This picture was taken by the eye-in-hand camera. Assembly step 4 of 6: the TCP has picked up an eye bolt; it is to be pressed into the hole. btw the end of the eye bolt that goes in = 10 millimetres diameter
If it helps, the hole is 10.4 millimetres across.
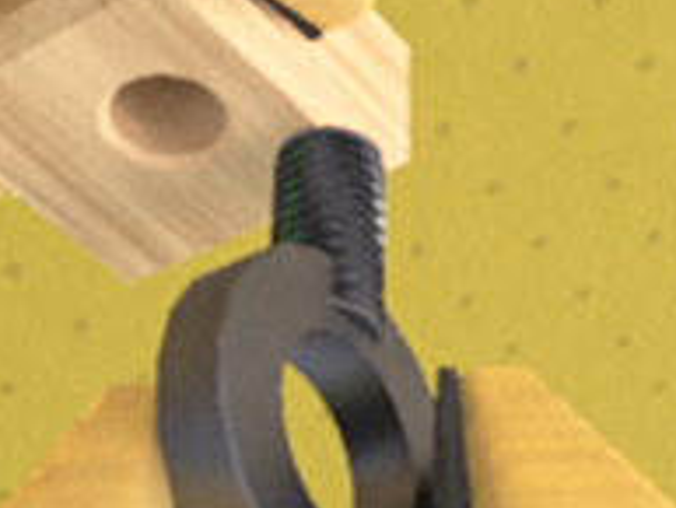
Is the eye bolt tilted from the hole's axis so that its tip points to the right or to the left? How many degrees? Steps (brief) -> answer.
Tip at (329, 159)
30 mm back along its center line: (319, 453)
If it were straight, that would be at (319, 453)
The difference has a component of 0.0 px to the left
At about 13.04 px/mm, that's 0.0 / 13.04 = 0.0 mm
Its rear end leans asin(0.0 / 30) = 0° that way
Final answer: 0°
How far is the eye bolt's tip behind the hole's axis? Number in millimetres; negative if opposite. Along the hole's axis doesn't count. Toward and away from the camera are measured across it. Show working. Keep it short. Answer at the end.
Tip at (329, 159), hole at (166, 122)
Gap along the axis ≈ 0.4 mm
Pushed straight in, it lands at (329, 156)
Its miss has a component of 21.2 px away from the viewer
Scale that way ≈ 7.69 px/mm
Offset = 21.2 / 7.69 = 2.8 mm
Final answer: 2.8
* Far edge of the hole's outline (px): (165, 162)
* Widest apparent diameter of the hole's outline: 119 px
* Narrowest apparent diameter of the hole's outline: 80 px
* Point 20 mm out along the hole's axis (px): (144, 309)
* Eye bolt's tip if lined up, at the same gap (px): (166, 125)
